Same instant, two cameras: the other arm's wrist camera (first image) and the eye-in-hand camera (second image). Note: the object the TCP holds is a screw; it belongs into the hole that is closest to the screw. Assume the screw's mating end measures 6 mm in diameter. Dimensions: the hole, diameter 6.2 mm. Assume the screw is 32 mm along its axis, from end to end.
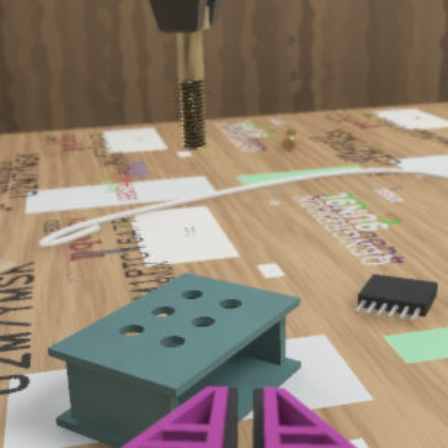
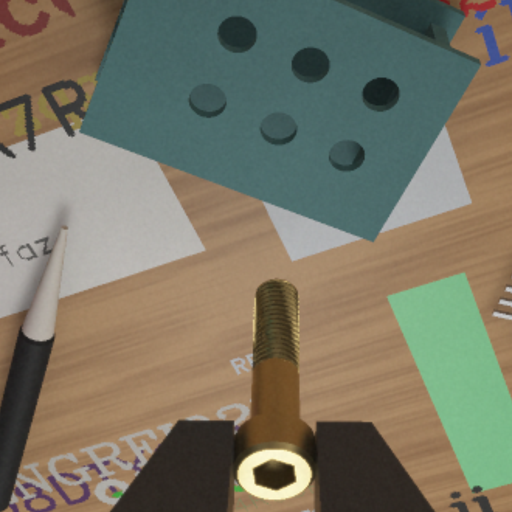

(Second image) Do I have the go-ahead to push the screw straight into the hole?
Yes. It's lined up and straight, so push it straight in.
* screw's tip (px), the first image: (194, 147)
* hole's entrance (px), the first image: (203, 321)
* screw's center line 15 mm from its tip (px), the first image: (191, 83)
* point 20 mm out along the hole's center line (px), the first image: (199, 247)
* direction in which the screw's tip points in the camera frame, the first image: [0.03, 0.95, 0.31]
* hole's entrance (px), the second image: (278, 128)
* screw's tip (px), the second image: (276, 295)
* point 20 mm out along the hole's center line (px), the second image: (278, 193)
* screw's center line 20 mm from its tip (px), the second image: (275, 398)
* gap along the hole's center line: 45 mm
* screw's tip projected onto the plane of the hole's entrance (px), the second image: (278, 129)
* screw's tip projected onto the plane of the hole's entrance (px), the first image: (203, 321)
